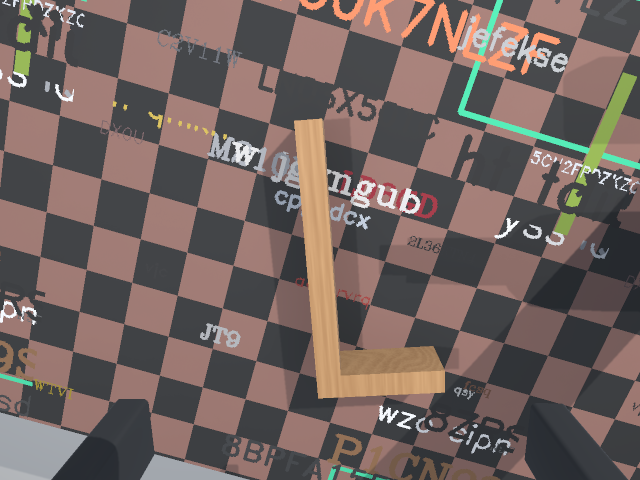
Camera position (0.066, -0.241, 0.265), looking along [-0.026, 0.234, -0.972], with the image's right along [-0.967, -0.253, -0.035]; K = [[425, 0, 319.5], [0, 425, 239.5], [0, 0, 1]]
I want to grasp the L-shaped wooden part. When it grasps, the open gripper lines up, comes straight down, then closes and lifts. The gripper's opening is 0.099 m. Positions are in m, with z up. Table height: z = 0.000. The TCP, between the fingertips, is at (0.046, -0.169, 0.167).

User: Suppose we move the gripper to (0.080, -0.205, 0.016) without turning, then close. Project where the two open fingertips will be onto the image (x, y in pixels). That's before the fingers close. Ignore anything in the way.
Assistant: (214, 193) and (382, 191)

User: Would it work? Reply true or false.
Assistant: true
